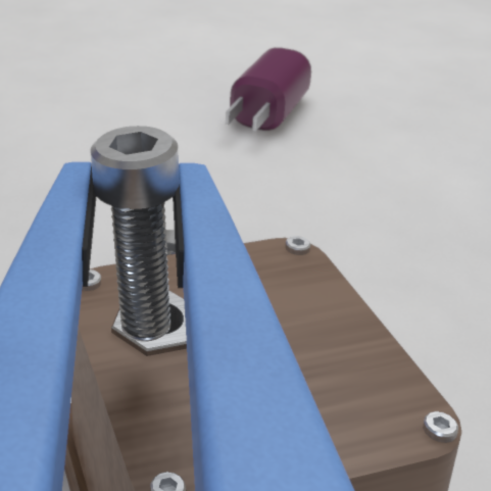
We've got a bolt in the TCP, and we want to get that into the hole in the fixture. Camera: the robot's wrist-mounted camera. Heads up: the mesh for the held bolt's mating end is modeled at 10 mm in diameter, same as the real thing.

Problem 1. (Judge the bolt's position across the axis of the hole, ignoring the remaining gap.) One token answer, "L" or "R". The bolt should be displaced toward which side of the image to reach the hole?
R
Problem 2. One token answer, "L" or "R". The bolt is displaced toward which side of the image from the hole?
L
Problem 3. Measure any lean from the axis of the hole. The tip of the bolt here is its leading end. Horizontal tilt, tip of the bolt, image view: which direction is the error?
Right
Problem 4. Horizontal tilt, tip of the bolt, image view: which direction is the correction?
Left
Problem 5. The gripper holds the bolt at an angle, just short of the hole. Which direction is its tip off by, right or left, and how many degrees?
Right, 4 degrees
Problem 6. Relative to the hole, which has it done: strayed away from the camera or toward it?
toward
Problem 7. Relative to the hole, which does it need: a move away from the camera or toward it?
away
